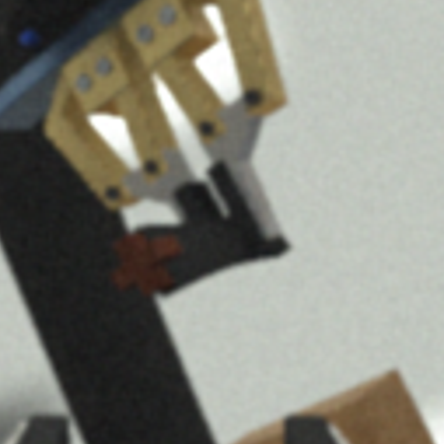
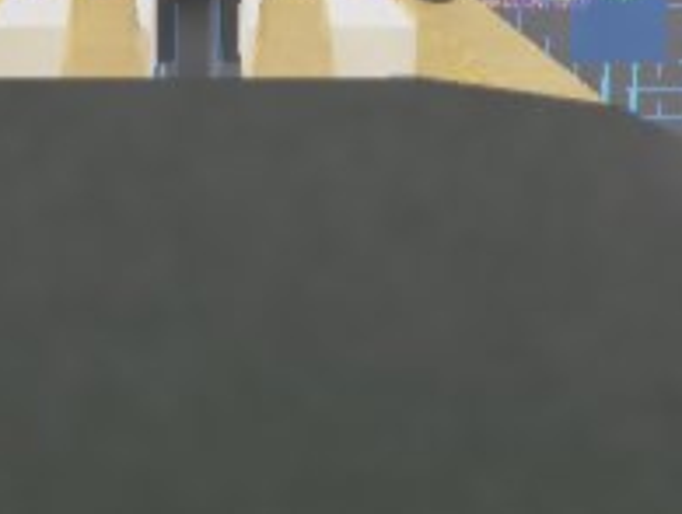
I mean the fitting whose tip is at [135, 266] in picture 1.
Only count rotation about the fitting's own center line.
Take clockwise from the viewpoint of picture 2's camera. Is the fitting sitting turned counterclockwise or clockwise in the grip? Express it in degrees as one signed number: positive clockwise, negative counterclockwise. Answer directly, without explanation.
7

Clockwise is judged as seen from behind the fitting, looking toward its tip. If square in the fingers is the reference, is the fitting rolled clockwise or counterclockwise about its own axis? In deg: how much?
clockwise, 7 degrees

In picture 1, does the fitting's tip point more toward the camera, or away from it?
toward
